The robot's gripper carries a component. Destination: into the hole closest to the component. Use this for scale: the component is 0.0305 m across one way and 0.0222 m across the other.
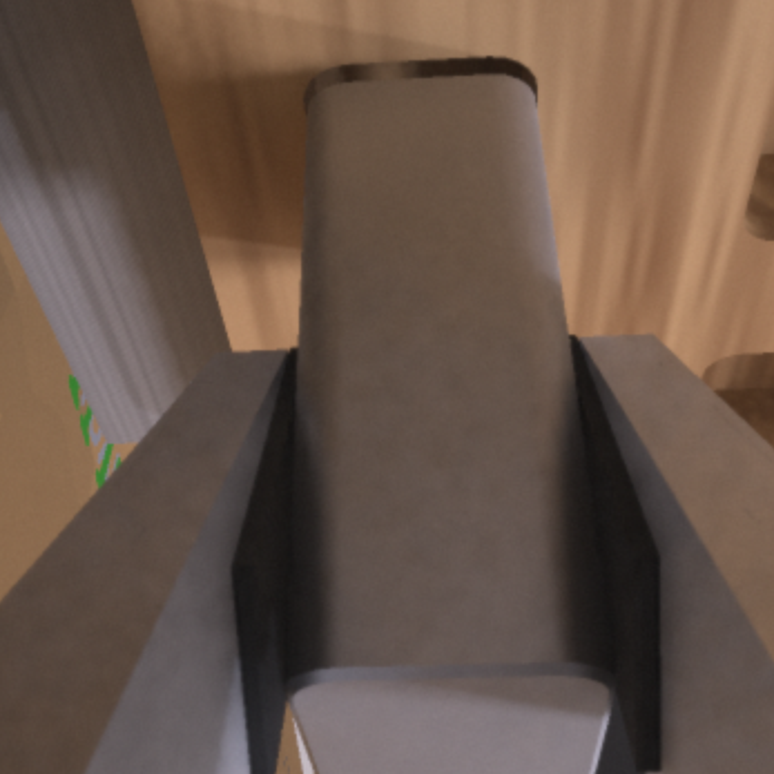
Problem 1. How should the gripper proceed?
It's lined up and straight, so push it straight in.
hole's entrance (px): (423, 168)
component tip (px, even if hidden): (424, 178)
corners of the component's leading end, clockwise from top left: (309, 84), (530, 72), (522, 258), (337, 266)
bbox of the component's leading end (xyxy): [309, 72, 530, 266]
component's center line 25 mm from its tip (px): (435, 388)
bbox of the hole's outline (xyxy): [298, 53, 539, 262]
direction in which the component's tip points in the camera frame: [0.00, -0.74, 0.67]
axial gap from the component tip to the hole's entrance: 2 mm
